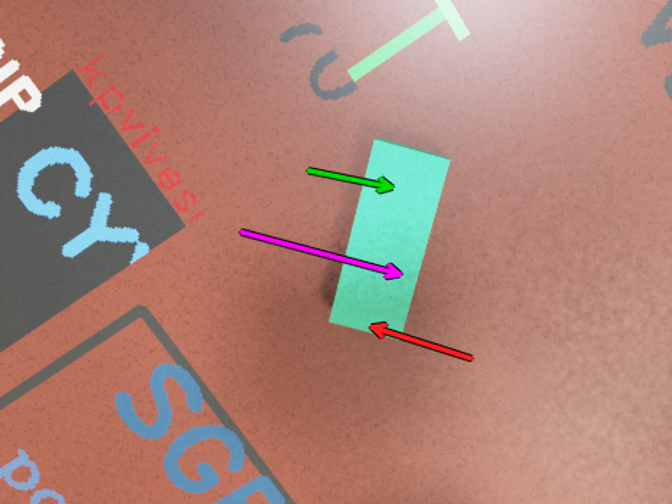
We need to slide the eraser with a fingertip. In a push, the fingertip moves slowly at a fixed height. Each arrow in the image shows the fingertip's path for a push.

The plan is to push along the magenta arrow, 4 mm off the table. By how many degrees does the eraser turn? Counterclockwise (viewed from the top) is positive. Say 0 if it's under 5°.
48
